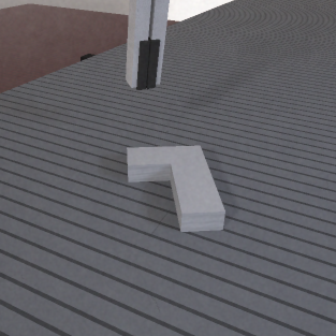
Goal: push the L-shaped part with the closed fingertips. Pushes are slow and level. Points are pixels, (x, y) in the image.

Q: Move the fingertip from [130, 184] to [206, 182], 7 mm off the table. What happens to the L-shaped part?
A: It slides, and turns counterclockwise by about 20° (seen from above).
